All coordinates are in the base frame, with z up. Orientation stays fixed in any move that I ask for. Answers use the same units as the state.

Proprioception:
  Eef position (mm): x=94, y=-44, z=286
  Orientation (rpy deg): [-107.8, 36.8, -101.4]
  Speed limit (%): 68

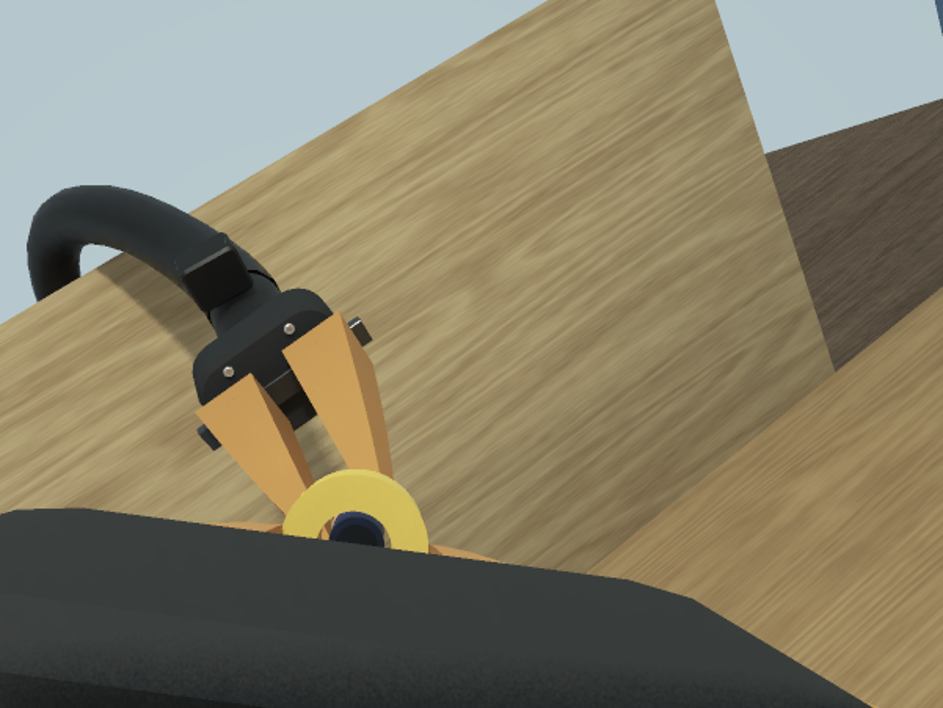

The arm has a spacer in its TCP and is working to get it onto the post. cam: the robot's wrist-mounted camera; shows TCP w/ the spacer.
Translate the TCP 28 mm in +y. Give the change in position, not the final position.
x=0, y=28, z=0
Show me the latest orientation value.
[-107.8, 36.8, -101.4]
